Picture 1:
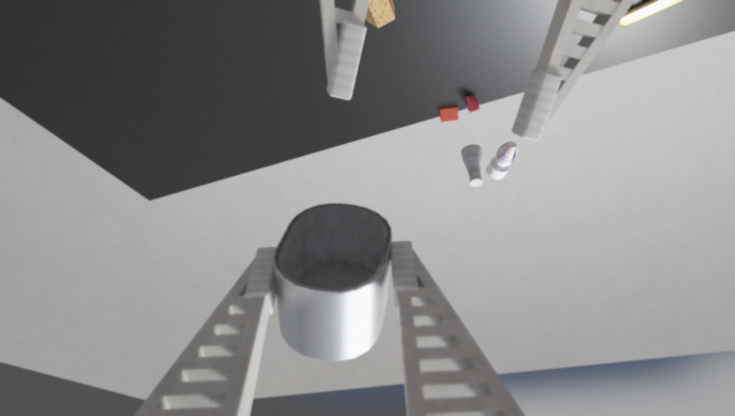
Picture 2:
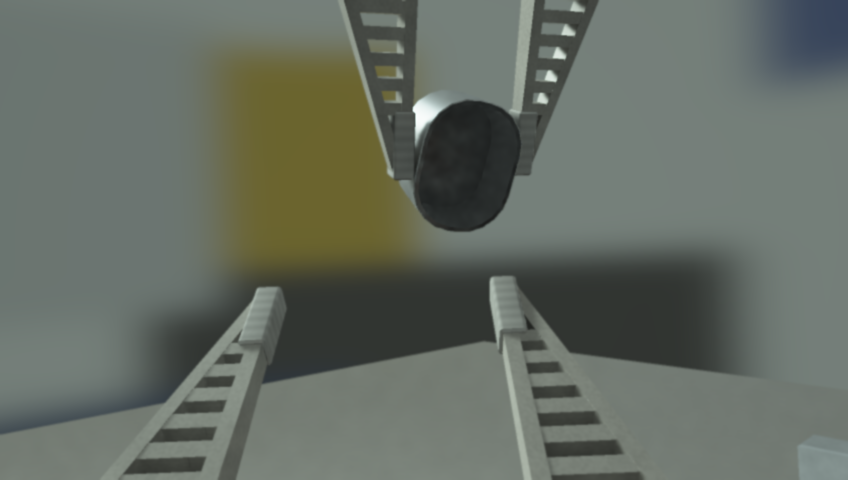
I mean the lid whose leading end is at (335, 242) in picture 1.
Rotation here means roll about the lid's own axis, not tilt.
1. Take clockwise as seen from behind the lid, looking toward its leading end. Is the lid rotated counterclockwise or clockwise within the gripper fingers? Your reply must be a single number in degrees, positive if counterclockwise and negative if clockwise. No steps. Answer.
11
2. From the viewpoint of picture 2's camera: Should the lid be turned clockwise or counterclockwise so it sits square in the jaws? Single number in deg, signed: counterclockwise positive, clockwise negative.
11
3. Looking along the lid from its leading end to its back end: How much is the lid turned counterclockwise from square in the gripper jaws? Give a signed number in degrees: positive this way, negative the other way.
-11
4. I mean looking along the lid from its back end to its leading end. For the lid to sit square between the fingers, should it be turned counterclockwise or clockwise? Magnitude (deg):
clockwise, 11 degrees
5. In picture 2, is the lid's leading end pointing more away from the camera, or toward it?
toward
